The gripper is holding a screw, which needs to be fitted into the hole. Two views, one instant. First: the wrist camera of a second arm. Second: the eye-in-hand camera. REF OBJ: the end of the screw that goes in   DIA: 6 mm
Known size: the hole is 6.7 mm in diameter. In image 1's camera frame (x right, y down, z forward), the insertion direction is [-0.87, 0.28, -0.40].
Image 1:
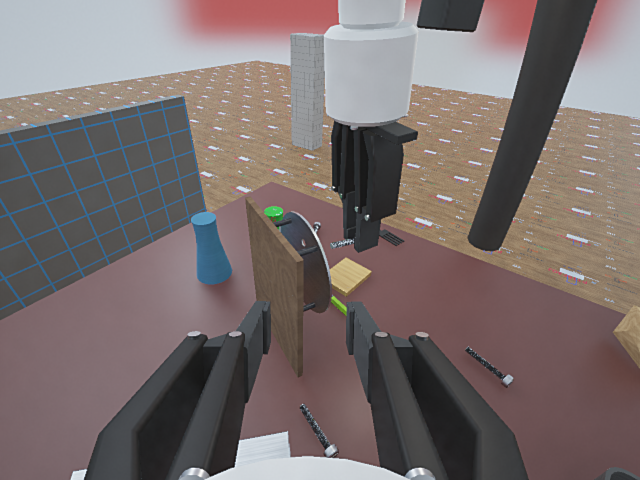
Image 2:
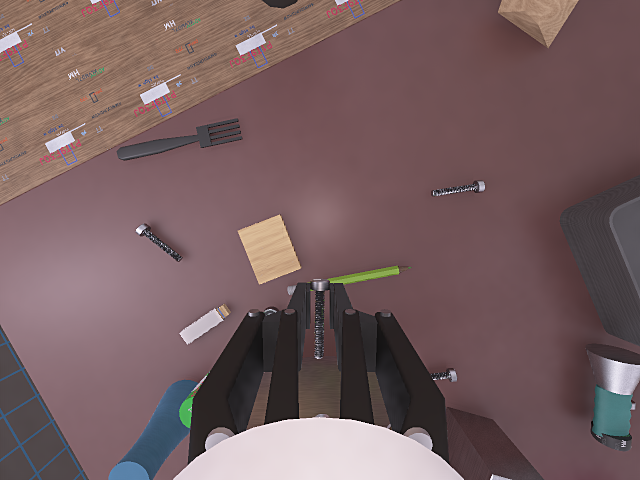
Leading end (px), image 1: (331, 245)
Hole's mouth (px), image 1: (305, 242)
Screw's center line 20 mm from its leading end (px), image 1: (349, 241)
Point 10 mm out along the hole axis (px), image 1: (315, 238)
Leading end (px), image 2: (318, 356)
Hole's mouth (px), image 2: (322, 419)
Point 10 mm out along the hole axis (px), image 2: (321, 402)
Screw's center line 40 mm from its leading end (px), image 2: (320, 288)
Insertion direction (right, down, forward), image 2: [0.04, 1.00, 0.05]
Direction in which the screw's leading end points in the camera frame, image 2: [-0.02, 1.00, -0.01]
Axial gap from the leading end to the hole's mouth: 28.0 mm
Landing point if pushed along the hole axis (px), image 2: (320, 402)
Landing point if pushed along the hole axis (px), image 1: (304, 254)

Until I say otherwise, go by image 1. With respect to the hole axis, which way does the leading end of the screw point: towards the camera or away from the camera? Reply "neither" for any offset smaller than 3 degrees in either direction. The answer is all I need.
neither

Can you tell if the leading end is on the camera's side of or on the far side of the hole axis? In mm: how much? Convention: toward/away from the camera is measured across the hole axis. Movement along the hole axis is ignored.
Far side, 10.2 mm

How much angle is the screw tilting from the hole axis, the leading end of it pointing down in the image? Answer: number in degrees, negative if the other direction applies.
-5

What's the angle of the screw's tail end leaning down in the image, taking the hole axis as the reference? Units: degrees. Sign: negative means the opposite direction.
5
